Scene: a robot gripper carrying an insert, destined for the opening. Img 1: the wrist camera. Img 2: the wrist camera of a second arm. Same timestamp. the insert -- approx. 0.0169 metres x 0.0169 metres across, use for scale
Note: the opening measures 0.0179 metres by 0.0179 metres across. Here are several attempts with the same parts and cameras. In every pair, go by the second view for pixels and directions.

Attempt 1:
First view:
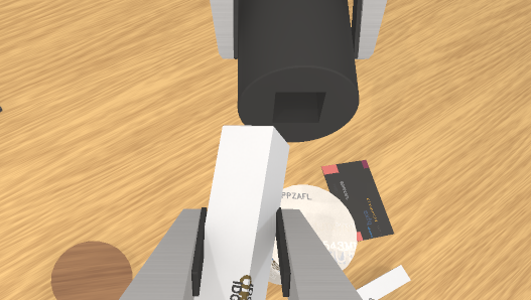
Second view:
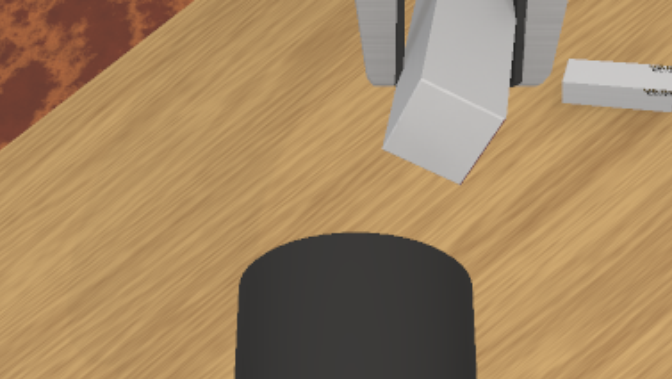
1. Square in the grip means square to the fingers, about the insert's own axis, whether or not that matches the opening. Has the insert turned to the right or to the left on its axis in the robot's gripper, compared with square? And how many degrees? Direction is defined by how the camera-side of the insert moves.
22° right

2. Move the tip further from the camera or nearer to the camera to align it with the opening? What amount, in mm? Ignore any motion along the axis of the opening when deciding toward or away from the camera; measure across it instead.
15.2 mm further

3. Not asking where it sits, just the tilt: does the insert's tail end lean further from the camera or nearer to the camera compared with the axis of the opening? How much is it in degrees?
16° further

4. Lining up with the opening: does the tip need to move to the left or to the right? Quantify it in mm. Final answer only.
16.8 mm left
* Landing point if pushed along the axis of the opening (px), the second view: [446, 247]
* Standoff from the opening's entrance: 23.3 mm

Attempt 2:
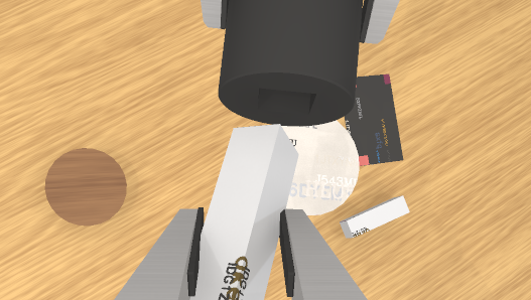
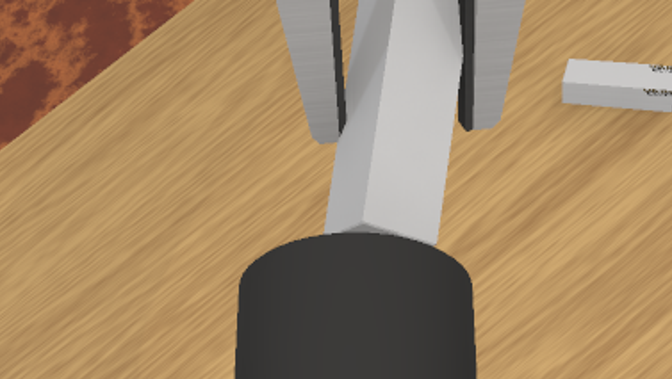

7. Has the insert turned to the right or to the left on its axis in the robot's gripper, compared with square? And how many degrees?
27° right

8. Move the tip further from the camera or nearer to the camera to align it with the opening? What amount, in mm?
3.4 mm nearer

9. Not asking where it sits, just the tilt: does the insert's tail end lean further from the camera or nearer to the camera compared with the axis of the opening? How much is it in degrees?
14° nearer

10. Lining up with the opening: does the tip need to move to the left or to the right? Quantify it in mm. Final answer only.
4.6 mm left
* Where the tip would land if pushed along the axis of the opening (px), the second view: [378, 298]
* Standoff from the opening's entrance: 12.5 mm

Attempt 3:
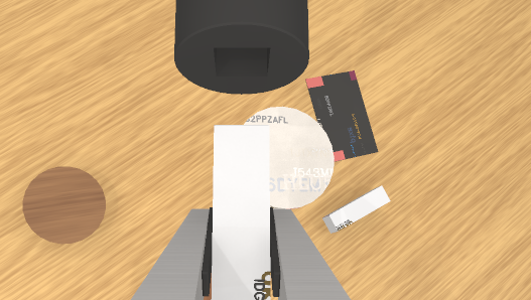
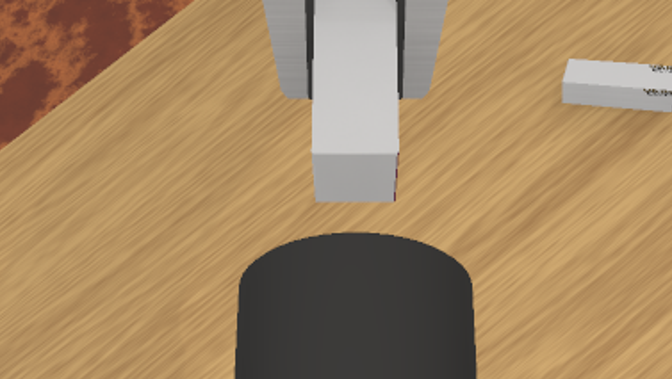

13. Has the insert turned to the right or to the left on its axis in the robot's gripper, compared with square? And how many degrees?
0°

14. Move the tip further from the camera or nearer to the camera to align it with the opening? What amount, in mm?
0.0 mm

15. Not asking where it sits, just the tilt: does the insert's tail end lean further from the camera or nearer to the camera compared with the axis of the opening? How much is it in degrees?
0°

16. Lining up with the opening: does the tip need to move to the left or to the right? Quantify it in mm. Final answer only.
0.0 mm
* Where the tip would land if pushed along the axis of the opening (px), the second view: [355, 291]
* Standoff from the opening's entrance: 25.2 mm

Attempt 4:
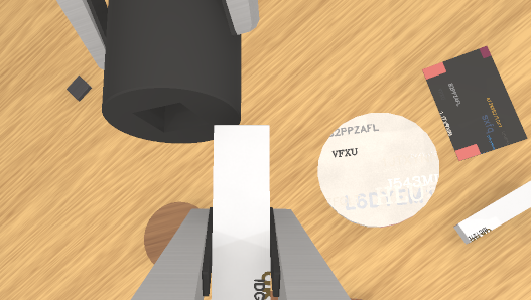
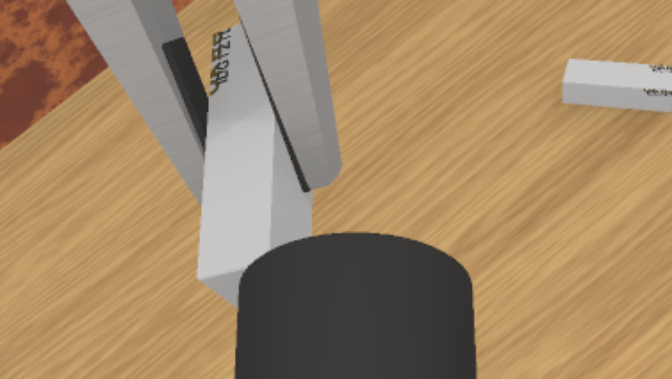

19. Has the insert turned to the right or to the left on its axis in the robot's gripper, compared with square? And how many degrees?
0°

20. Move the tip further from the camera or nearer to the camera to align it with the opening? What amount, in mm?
11.1 mm nearer

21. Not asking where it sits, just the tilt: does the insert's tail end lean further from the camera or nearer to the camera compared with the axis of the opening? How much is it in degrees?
0°

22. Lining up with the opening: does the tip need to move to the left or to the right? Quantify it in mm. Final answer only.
19.9 mm right
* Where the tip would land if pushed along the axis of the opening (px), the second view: [253, 313]
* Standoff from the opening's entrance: 5.5 mm

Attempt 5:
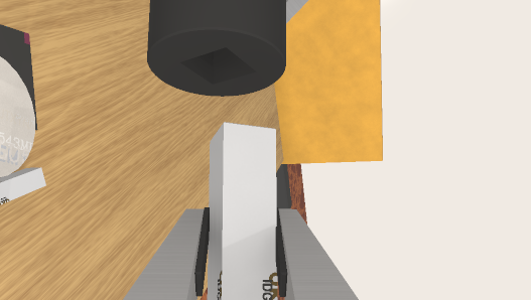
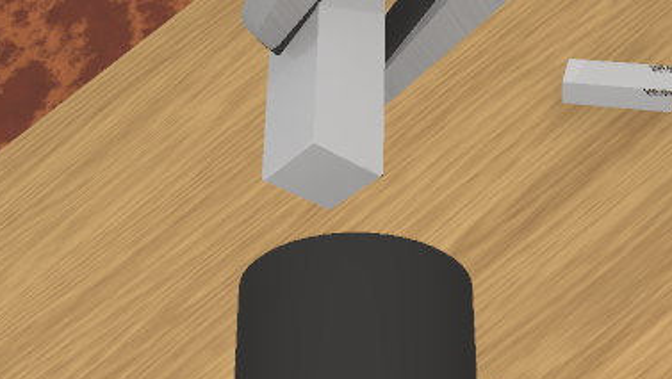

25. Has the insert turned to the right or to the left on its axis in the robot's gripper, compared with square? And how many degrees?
18° left

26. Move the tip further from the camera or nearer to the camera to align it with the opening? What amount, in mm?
5.0 mm further

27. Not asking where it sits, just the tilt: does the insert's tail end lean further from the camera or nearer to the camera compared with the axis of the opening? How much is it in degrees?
2° nearer

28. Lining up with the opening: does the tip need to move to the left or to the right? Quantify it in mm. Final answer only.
6.6 mm right
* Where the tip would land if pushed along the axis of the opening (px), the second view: [320, 278]
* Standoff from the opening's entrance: 21.7 mm
